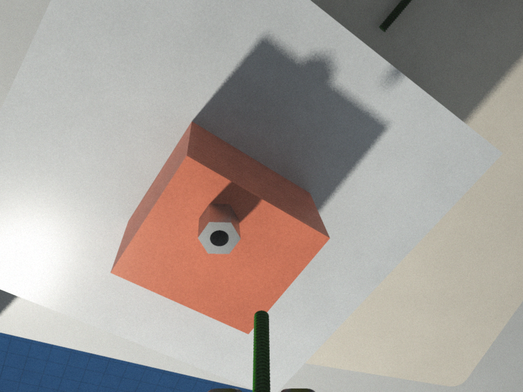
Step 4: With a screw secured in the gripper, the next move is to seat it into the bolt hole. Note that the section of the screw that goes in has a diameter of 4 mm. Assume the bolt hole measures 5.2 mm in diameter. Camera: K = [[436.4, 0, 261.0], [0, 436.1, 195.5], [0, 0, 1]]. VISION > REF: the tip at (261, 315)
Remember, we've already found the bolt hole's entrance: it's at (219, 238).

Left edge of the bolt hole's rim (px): (209, 239)
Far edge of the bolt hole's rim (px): (220, 246)
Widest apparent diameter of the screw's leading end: 15 px
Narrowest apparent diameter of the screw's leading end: 11 px
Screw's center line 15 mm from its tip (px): (261, 360)
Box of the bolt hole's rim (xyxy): [209, 230, 228, 246]
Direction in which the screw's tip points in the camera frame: [0.00, -0.45, 0.89]
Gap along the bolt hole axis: 15.2 mm
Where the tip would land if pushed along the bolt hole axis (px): (256, 279)
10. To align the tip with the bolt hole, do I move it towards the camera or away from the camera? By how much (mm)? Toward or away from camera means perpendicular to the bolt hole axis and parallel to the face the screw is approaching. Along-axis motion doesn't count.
15.5 mm towards
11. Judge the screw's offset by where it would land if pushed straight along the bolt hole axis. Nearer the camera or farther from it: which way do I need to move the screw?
Nearer the camera.
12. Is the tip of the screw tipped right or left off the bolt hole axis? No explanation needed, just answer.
Right
